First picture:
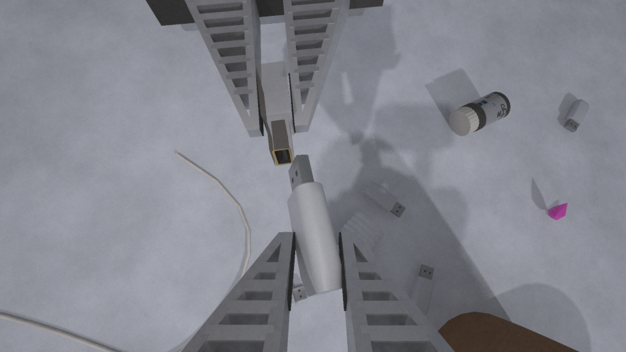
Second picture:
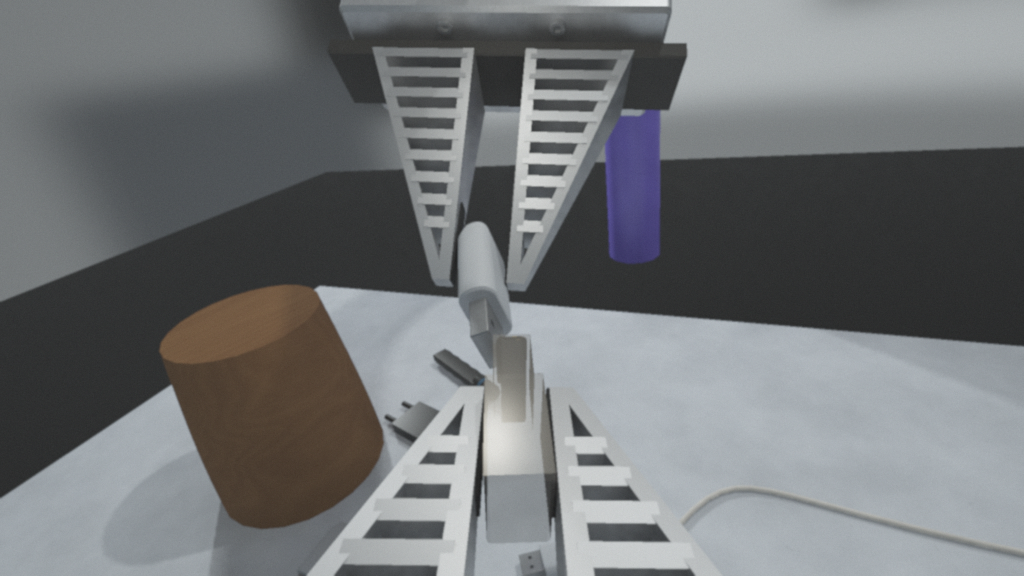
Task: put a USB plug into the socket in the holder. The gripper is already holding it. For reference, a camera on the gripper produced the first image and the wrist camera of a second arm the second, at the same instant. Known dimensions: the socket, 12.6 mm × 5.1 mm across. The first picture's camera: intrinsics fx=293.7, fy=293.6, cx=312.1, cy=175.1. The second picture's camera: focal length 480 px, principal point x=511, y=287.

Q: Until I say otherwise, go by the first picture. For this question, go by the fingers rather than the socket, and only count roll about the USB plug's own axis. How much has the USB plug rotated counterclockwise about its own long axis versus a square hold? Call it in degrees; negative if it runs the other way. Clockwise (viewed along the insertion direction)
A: -19
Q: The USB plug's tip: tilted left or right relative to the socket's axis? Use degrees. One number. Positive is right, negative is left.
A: -3
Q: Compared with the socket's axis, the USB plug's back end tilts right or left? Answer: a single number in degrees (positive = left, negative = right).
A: -3
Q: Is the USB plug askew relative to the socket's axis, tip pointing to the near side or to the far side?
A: far side
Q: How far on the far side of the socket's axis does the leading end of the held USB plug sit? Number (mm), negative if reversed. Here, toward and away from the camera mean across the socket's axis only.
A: -0.5
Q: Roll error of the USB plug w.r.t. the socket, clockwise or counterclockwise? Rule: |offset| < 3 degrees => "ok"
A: clockwise
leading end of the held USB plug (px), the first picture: x=297, y=162
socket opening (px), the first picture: x=283, y=157
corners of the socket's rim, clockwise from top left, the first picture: x=274, y=151, x=288, y=148, x=291, y=162, x=278, y=164
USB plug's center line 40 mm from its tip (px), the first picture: x=321, y=274
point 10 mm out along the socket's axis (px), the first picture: x=286, y=182
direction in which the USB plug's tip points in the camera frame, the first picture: [-0.20, -0.89, 0.41]
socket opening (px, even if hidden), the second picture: x=511, y=361
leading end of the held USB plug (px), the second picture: x=489, y=351
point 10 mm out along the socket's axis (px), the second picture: x=510, y=333
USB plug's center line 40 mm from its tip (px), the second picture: x=481, y=252
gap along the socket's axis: 3.3 mm
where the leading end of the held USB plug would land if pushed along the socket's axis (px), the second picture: x=489, y=360
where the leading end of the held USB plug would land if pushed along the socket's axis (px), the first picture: x=296, y=154
